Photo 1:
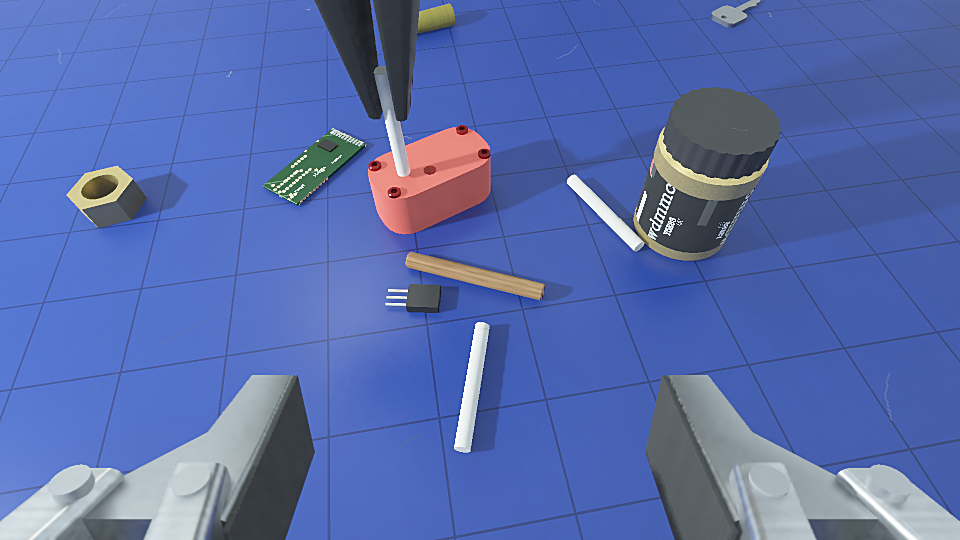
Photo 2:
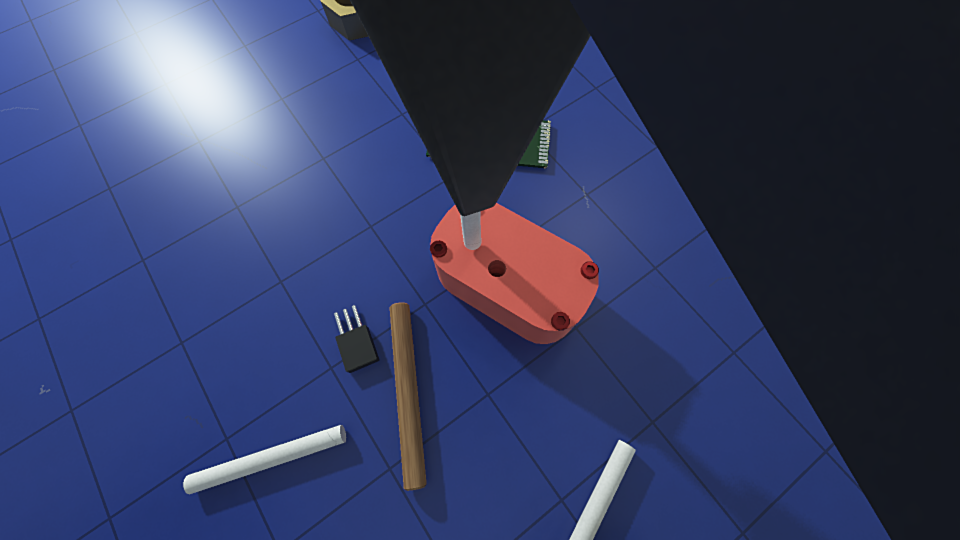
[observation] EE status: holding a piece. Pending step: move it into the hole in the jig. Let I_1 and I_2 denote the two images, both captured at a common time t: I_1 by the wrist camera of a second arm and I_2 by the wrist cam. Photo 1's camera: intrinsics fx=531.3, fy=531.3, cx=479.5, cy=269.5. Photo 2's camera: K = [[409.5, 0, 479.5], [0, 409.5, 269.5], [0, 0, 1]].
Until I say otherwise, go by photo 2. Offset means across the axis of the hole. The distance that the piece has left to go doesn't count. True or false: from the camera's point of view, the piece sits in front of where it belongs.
False
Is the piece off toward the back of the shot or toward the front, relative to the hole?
Toward the back
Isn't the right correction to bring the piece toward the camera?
Yes
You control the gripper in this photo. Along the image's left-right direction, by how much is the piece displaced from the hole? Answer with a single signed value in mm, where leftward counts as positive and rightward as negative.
+8.3 mm
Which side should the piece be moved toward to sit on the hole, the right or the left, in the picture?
right
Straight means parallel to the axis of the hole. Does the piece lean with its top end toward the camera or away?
away
